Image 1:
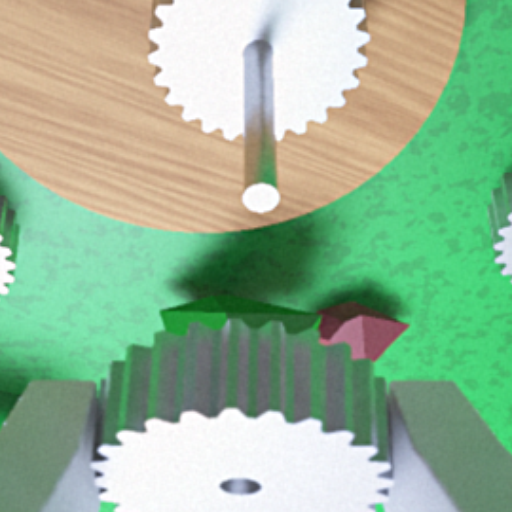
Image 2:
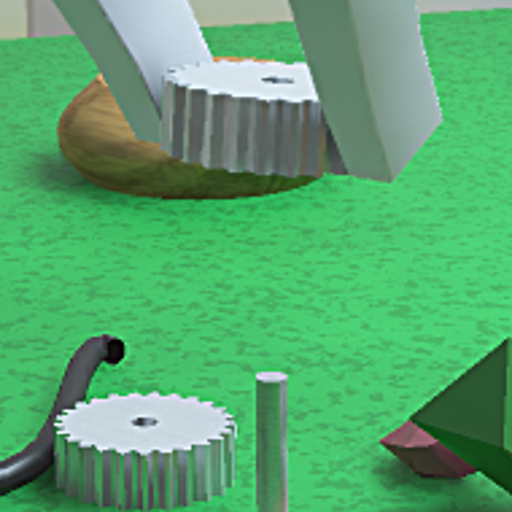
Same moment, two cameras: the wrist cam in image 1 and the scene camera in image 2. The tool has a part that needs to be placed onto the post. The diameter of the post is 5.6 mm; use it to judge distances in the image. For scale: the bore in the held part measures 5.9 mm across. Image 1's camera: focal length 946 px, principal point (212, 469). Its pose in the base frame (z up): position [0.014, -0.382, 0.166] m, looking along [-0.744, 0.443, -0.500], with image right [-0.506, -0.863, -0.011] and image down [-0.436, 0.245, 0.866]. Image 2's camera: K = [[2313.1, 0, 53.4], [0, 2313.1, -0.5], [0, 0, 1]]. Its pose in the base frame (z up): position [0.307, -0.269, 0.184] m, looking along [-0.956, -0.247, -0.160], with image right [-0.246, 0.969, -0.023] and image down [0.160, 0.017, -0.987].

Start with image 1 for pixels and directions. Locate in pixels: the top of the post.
(261, 198)
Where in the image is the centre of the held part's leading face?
(243, 403)
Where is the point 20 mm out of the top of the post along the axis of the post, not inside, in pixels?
(262, 294)
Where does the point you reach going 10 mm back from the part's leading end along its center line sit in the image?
(241, 469)
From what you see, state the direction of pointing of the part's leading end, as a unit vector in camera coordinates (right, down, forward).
[0.04, -0.89, 0.45]
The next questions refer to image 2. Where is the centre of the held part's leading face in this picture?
(273, 152)
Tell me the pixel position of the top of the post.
(271, 376)
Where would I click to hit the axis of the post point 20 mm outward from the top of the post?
(270, 267)
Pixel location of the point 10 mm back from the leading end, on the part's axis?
(276, 95)
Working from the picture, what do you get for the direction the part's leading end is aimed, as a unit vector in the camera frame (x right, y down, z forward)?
[-0.04, 0.99, 0.14]
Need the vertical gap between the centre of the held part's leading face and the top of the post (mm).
41.8 mm
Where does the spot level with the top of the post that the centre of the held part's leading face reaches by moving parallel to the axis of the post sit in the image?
(275, 383)
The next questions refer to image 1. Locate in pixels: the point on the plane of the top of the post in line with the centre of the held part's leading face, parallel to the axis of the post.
(242, 185)
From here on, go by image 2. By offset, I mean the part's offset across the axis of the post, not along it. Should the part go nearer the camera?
No
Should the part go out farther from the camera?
Yes
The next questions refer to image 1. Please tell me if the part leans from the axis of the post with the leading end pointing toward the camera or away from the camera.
Toward
